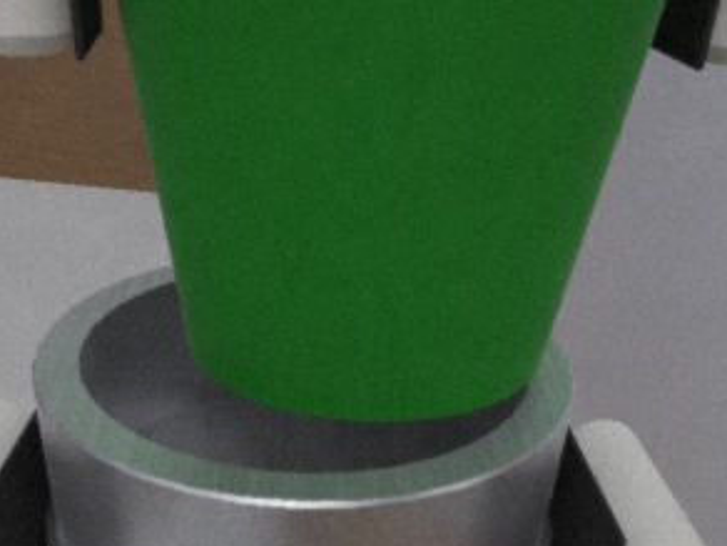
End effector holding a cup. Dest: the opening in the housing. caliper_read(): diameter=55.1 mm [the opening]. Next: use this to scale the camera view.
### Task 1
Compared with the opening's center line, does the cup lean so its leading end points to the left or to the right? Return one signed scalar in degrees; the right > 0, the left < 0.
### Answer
+0.5
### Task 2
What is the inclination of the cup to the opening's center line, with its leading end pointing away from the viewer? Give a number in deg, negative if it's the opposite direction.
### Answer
-1.9
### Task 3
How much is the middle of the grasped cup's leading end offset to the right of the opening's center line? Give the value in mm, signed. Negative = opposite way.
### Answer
+7.2
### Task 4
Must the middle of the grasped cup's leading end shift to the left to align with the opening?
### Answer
yes
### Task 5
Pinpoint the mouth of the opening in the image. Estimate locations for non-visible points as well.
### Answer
(305, 350)
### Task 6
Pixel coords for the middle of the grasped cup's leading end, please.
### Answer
(364, 337)
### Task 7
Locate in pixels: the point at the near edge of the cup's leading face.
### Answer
(365, 421)
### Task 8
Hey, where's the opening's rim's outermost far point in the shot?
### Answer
(314, 266)
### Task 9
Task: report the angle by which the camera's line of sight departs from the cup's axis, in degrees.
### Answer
66.8
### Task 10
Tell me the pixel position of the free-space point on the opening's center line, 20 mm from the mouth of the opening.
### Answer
(310, 182)
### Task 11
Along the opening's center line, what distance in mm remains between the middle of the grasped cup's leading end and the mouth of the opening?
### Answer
2.1 mm
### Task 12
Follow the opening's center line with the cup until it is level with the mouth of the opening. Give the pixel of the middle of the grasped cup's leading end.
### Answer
(363, 353)
